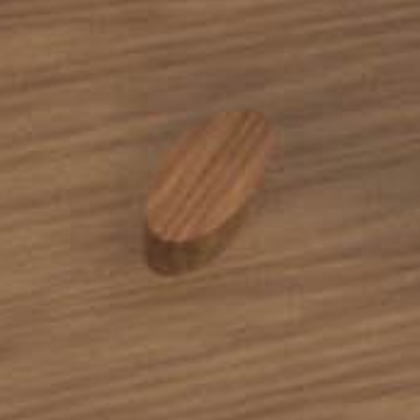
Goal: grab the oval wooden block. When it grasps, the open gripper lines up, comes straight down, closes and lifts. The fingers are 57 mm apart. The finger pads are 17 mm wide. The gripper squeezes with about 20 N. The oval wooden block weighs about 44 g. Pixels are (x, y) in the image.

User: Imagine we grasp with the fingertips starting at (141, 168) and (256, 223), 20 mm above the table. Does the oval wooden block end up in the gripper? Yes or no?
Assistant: Yes
